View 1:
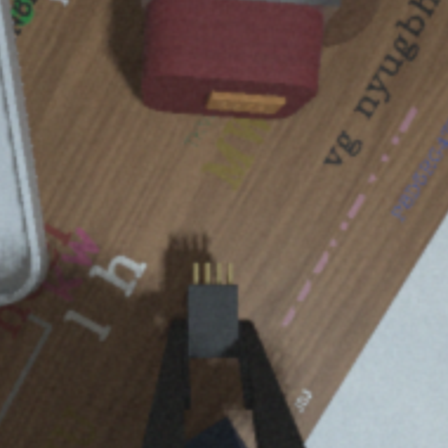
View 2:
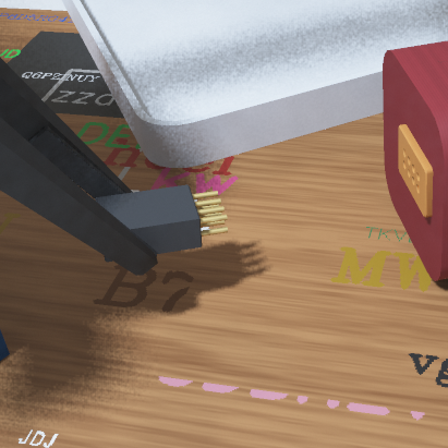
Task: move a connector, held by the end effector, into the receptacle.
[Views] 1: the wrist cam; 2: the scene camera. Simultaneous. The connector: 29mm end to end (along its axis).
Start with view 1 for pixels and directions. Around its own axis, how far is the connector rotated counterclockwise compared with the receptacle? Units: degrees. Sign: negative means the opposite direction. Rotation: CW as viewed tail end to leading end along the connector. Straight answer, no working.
2
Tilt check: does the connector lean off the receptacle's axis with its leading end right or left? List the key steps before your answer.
Leading end at (212, 263)
20 mm back along its center line: (212, 328)
If it were straight, that would be at (207, 327)
The difference has a component of 4.7 px right
At about 3.23 px/mm, that's 4.7 / 3.23 = 1.5 mm
Its tail end leans asin(1.5 / 20) = 4° that way, so its leading end points left
Answer: left
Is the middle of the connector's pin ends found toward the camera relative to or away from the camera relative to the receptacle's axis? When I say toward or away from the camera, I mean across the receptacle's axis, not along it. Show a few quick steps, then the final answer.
View 1: leading end at (212, 263), receptacle at (244, 106)
View 2: leading end at (222, 211), receptacle at (411, 170)
Let g be the gap along the axis, d the offset away from view 1's camera, and s the offset to the right in view 1
s ≈ -5.7 mm
In view 1 it looks 45.3 mm out along the axis: 0.98 g + 0.21 d = 45.3
In view 2 it looks 1.3 mm across the axis (down is positive): 0.87 d + 0.49 s = 1.3
Solving: g = 45.2 mm, d = 4.7 mm
Answer: away
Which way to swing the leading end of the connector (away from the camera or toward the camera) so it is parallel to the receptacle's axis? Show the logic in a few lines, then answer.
If it were straight, the connector would be seen about 93° from end-on
It's seen about 88° from end-on
Its tail end leans 93 - 88 = 5° toward the camera, so its leading end points away from the camera
Answer: toward
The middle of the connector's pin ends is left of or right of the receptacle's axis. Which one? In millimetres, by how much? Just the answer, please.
left, 5.7 mm
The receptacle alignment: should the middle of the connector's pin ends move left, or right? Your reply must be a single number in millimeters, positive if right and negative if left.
5.7
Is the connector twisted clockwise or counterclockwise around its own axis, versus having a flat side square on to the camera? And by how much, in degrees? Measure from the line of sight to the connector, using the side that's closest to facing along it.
Unclear from this view: somewhere between 14° clockwise and 14° counterclockwise. I'd look again from closer, or from another side.
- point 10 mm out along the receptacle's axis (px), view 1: (241, 142)
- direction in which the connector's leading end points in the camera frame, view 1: [0.00, -1.00, -0.05]
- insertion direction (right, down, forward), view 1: [0.07, -0.99, -0.14]
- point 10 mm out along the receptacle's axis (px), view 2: (370, 178)
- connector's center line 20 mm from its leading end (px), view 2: (137, 223)
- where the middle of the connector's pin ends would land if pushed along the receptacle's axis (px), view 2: (404, 177)
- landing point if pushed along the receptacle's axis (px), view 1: (224, 109)
